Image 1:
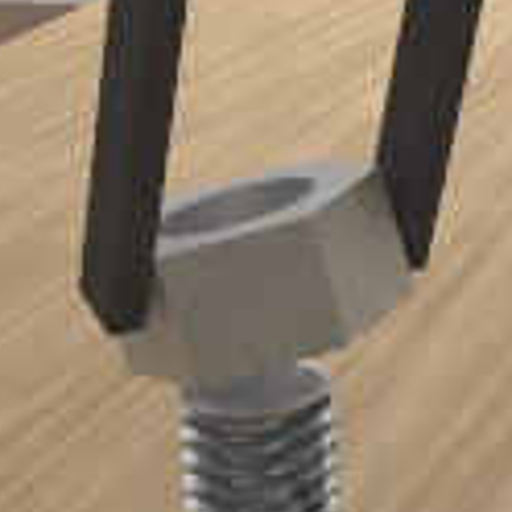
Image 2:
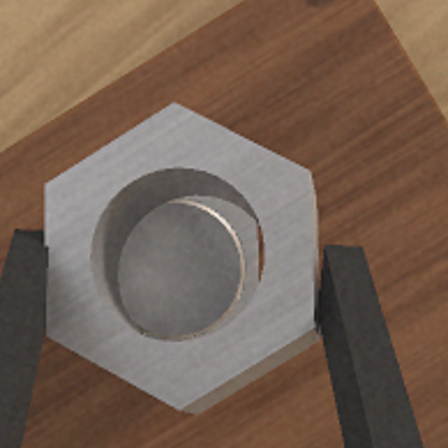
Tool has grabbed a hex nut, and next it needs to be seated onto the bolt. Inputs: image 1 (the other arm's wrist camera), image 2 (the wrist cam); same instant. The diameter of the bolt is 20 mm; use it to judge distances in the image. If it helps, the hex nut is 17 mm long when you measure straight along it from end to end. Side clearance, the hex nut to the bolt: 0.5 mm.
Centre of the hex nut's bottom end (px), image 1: (273, 332)
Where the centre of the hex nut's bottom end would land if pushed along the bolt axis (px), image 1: (275, 375)
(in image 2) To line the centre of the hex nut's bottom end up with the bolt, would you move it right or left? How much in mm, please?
2.7 mm left
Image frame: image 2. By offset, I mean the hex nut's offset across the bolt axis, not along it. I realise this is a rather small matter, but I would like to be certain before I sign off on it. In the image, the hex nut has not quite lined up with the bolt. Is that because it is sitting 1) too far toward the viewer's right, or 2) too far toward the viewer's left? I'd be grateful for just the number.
1
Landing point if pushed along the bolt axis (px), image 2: (194, 272)
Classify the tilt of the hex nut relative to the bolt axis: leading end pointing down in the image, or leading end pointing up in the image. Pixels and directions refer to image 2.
Down
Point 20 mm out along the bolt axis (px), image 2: (177, 274)
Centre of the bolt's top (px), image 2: (174, 269)
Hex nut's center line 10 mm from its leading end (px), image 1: (250, 258)
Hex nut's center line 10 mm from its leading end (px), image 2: (185, 262)
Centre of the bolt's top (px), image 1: (254, 379)
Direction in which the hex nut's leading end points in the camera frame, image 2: [0.18, 0.11, 0.98]
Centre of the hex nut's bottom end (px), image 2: (195, 273)
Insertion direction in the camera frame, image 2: [0.01, -0.06, 1.00]
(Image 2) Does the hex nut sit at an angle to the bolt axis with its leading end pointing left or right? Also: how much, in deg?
10° right
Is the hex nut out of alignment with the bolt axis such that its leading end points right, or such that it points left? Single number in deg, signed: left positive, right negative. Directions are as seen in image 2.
-10
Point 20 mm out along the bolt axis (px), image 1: (245, 228)
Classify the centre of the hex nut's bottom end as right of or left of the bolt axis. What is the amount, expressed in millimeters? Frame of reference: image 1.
2.6 mm right
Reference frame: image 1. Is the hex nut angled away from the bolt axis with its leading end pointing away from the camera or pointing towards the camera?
Towards
